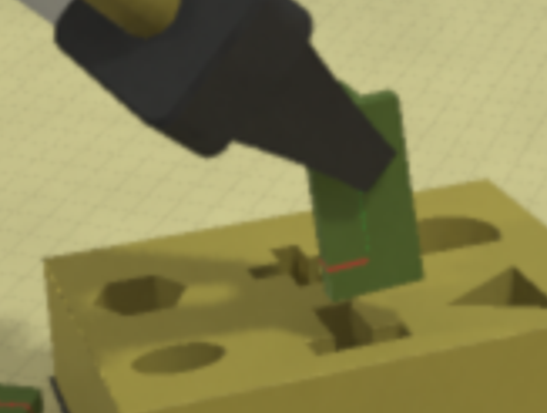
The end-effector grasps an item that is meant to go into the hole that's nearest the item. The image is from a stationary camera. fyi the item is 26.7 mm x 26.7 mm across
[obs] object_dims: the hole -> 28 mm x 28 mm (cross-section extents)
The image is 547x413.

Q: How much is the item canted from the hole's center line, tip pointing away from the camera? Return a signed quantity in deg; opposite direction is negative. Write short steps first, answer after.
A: If it were straight, the item would be seen about 66° from end-on
It's seen about 68° from end-on
Its rear end leans 68 - 66 = 2° further from the camera, so its tip points nearer to the camera
So: -2

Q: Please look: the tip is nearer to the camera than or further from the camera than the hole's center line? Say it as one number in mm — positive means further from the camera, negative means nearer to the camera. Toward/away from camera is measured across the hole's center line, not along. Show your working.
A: Tip at (364, 275), hole at (348, 324)
Gap along the axis ≈ 12.8 mm
Pushed straight in, it lands at (366, 316)
Its miss has a component of 7.2 px further from the camera
Scale that way ≈ 1.56 px/mm
Offset = 7.2 / 1.56 = 4.6 mm
So: 4.6

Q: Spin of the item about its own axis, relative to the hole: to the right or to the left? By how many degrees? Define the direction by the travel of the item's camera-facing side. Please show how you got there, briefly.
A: Across its tip, its midline runs from (319, 286) to (409, 264)
Matched to the hole, that would run from (320, 287) to (408, 263)
So it's rolled about 2° to the left
So: Left, 2°

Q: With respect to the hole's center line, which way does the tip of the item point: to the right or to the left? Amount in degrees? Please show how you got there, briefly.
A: Tip at (364, 275)
20 mm back along its center line: (354, 208)
If it were straight, that would be at (361, 209)
The difference has a component of 6.6 px to the left
At about 3.59 px/mm, that's 6.6 / 3.59 = 1.8 mm
Its rear end leans asin(1.8 / 20) = 5° that way, so its tip points to the right
So: Right, 5°

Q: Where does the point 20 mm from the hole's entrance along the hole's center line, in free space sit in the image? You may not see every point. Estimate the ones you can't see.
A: (344, 259)

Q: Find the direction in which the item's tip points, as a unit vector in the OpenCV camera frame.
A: [0.14, 0.96, 0.26]
